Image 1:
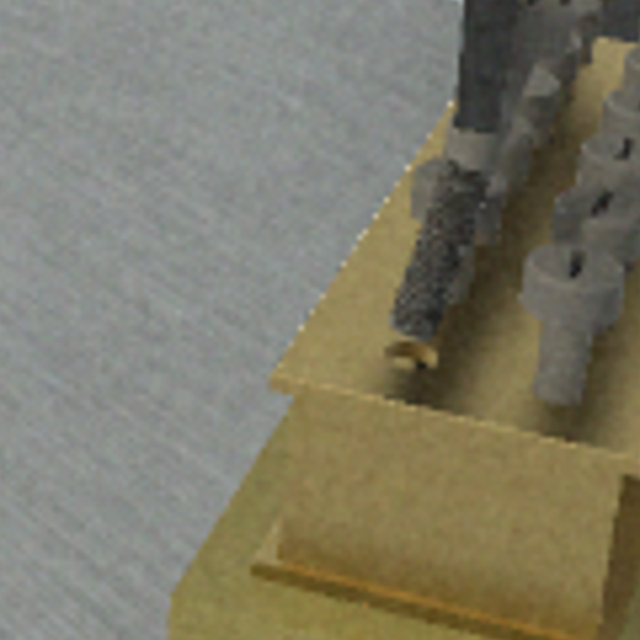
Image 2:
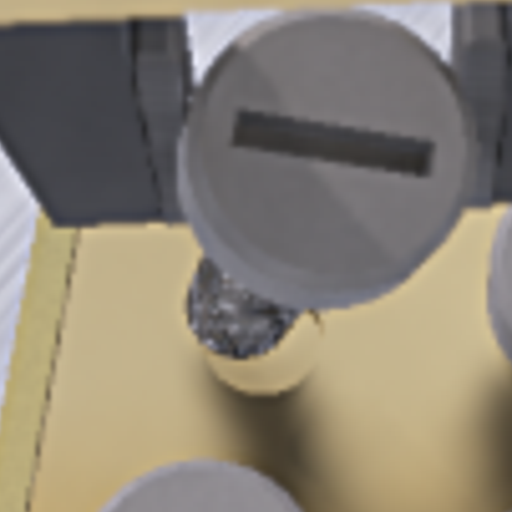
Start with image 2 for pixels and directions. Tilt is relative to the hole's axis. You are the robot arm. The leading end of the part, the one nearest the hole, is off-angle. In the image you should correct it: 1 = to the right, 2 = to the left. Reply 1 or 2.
1
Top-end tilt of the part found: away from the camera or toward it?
The top end is tilted 13° toward the camera.
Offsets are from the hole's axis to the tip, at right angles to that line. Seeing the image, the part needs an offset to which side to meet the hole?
The right
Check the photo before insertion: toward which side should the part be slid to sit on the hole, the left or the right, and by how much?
The right, 1.4 mm
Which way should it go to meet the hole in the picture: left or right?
Right
